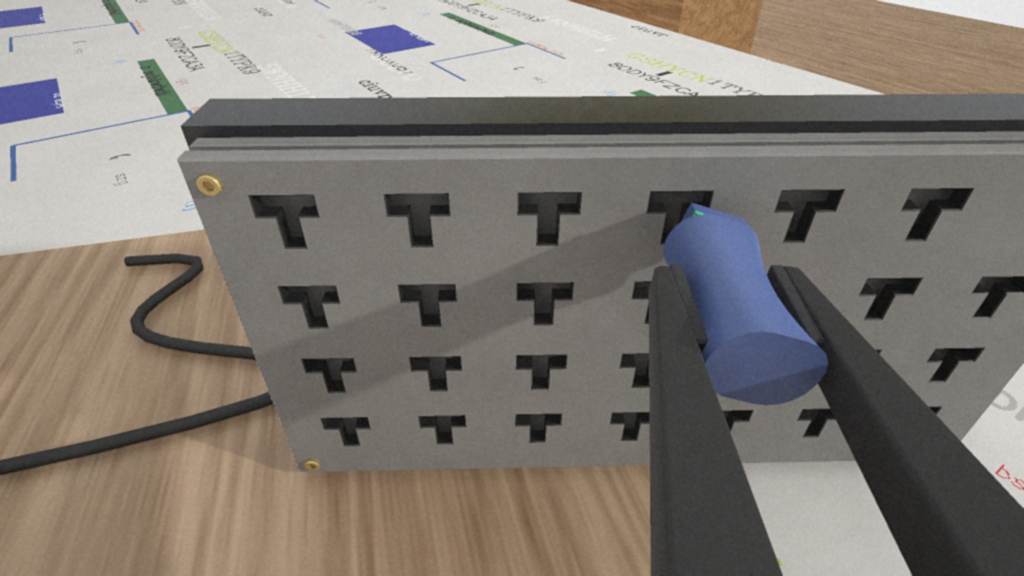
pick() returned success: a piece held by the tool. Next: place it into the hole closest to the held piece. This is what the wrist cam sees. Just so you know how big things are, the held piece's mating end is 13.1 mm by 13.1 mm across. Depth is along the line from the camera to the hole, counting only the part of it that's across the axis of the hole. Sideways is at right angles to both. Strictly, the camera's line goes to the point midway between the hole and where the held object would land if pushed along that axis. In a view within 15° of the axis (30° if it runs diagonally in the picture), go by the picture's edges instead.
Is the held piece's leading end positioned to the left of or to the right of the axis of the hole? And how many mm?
3.8 mm right

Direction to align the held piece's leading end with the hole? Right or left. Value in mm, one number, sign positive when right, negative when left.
-3.8

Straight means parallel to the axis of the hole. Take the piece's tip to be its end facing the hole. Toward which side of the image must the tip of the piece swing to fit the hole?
Left

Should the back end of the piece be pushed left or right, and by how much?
Right, 2°

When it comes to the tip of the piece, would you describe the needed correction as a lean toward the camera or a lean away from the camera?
Toward

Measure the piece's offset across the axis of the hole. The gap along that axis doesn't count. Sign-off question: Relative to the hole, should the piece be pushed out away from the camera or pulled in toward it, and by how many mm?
In toward the camera, 4.9 mm

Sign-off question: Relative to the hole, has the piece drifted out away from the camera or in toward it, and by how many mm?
Out away from the camera, 4.9 mm

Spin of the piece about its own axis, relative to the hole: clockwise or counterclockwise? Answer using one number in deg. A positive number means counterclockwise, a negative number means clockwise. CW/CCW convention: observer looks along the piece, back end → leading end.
-17

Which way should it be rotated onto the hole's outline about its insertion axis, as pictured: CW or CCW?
CCW
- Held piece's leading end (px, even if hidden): (703,232)
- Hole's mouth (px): (676,218)
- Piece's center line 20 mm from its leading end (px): (726,286)
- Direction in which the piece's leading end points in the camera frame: [0.03, -0.61, 0.79]
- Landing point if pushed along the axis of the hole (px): (699,226)
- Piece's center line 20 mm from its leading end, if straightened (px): (731,286)
